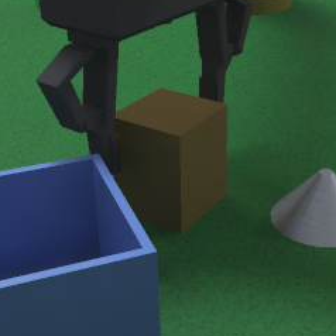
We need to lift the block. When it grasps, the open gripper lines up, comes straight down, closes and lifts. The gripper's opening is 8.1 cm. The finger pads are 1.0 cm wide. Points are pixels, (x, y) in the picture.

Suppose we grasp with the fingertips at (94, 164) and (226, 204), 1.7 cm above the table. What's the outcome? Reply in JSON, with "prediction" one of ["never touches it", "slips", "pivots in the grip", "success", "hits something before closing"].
{"prediction": "success"}
